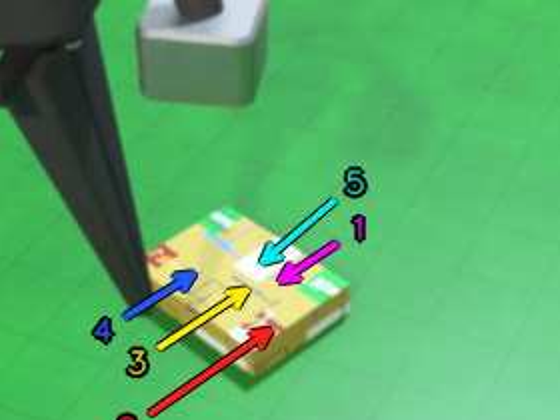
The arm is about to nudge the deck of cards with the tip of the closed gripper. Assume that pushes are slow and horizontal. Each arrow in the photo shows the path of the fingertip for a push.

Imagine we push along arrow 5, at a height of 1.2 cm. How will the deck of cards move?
It slides along with almost no turn.
